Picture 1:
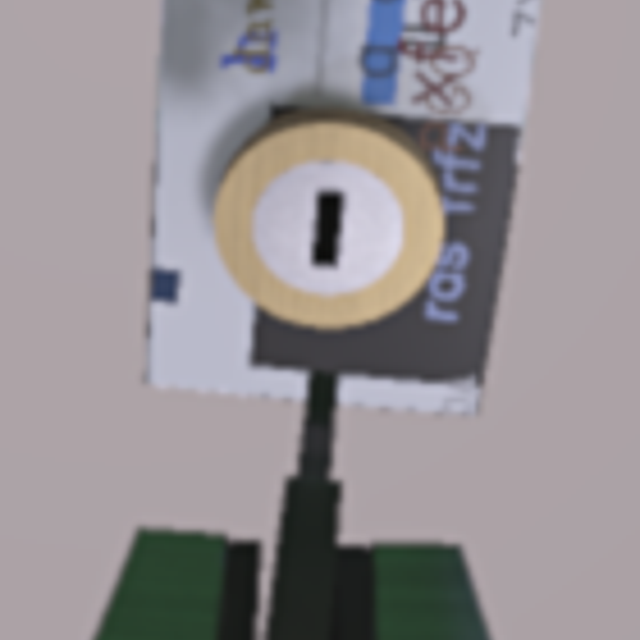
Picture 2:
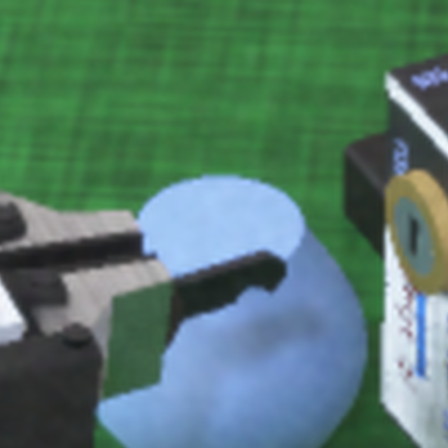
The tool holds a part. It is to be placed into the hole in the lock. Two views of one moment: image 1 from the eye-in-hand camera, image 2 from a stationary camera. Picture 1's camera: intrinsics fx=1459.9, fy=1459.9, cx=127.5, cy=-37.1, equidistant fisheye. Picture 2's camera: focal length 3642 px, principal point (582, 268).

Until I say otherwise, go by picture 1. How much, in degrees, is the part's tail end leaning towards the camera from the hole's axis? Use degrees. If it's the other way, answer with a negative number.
0
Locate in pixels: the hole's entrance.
(327, 228)
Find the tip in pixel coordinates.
(322, 389)
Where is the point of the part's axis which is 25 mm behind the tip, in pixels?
(299, 604)
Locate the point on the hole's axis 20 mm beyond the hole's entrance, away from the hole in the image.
(315, 345)
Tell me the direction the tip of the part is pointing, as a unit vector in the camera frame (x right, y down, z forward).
[0.17, -0.30, 0.94]
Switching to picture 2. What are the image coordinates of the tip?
(284, 266)
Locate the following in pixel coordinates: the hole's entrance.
(414, 236)
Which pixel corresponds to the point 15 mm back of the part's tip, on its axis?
(202, 292)
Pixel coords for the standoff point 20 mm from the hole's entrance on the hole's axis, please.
(308, 269)
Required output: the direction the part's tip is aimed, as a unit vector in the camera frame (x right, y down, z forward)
[0.86, -0.28, 0.42]
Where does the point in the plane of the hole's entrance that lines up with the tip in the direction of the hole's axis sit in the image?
(411, 226)
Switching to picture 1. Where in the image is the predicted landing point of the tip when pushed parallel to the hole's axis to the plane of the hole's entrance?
(336, 243)
